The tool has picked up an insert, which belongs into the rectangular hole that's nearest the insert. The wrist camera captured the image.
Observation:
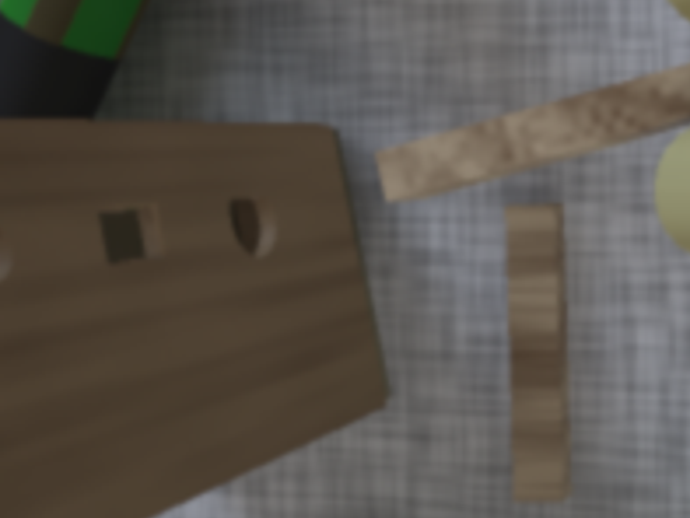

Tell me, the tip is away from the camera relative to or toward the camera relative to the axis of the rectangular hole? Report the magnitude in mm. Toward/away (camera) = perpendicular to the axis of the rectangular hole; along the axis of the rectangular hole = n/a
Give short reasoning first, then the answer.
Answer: Tip at (398, 176), rectangular hole at (133, 233)
Gap along the axis ≈ 30.6 mm
Pushed straight in, it lands at (112, 237)
Its miss has a component of 21.5 px toward the camera
Scale that way ≈ 6.67 px/mm
Offset = 21.5 / 6.67 = 3.2 mm
Final answer: Toward, 3.2 mm

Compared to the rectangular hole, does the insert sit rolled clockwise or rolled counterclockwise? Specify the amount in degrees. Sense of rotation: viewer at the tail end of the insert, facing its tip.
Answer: Clockwise, 1°
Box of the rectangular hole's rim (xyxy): [100, 205, 164, 262]
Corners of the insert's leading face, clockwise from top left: (374, 152), (409, 153), (421, 199), (386, 201)
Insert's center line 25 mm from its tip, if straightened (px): (649, 123)
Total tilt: 4°
